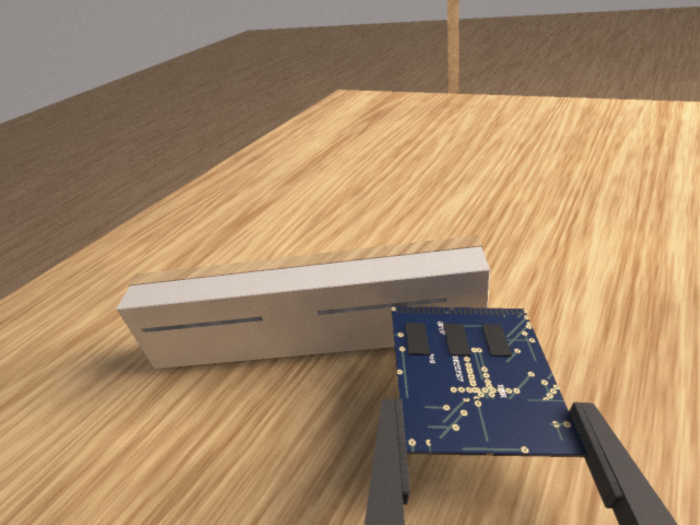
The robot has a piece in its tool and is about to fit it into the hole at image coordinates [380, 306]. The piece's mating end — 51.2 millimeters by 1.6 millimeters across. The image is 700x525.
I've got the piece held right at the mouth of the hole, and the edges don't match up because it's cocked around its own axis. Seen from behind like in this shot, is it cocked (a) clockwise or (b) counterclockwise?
a
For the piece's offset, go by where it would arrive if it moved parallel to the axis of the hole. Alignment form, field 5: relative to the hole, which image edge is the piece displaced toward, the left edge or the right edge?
Right edge
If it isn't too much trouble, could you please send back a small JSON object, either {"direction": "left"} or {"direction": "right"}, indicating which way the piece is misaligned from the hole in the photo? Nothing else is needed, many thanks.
{"direction": "right"}
